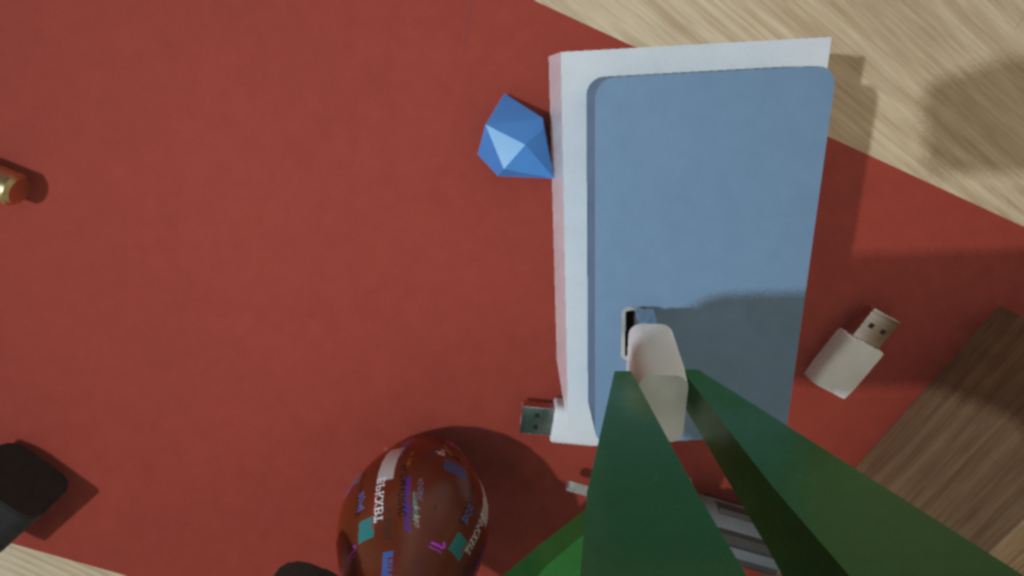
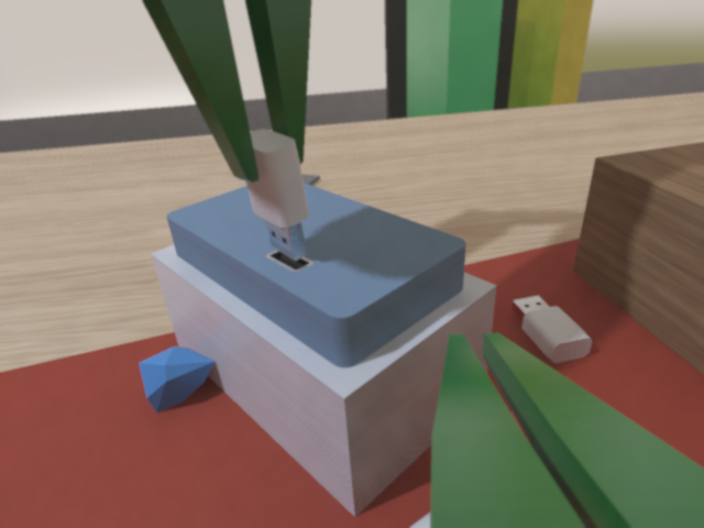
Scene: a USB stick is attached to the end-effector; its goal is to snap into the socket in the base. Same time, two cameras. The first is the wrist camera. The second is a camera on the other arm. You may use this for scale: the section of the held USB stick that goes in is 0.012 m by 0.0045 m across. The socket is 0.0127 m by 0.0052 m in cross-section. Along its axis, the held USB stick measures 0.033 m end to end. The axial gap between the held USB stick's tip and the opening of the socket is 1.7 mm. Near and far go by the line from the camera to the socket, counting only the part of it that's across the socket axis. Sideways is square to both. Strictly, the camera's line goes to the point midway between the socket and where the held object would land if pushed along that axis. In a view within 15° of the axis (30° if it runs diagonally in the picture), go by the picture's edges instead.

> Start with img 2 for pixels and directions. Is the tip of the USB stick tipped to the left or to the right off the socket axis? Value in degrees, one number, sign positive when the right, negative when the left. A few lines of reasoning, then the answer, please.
Tip at (289, 250)
30 mm back along its center line: (267, 152)
If it were straight, that would be at (274, 147)
The difference has a component of 7.5 px to the left
At about 3.97 px/mm, that's 7.5 / 3.97 = 1.9 mm
Its tail end leans asin(1.9 / 30) = 4° that way, so its tip points to the right
Answer: 4

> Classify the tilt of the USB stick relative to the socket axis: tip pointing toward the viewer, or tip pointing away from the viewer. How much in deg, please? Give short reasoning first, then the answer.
Tip at (289, 250)
30 mm back along its center line: (267, 152)
If it were straight, that would be at (274, 147)
The difference has a component of 3.3 px toward the viewer
At about 1.13 px/mm, that's 3.3 / 1.13 = 2.9 mm
Its tail end leans asin(2.9 / 30) = 6° that way, so its tip points away from the viewer
Answer: away, 6 degrees

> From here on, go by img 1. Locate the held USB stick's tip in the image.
(642, 330)

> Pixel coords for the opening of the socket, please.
(635, 333)

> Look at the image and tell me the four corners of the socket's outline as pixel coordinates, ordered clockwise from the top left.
(625, 310), (646, 309), (645, 355), (624, 356)

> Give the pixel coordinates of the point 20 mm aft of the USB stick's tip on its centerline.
(652, 373)

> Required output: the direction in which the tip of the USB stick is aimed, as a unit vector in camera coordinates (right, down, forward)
[0.10, -0.40, 0.91]

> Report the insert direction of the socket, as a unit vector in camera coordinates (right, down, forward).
[0.00, -0.35, 0.94]

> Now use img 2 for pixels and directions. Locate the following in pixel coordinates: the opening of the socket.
(289, 259)

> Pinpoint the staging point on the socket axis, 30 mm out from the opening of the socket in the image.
(274, 157)

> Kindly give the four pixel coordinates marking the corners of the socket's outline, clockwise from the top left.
(269, 255), (283, 249), (310, 263), (295, 270)

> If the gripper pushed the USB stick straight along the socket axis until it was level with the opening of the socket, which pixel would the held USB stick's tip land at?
(289, 255)

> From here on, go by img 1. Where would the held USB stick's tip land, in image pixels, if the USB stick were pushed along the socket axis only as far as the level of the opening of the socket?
(641, 327)
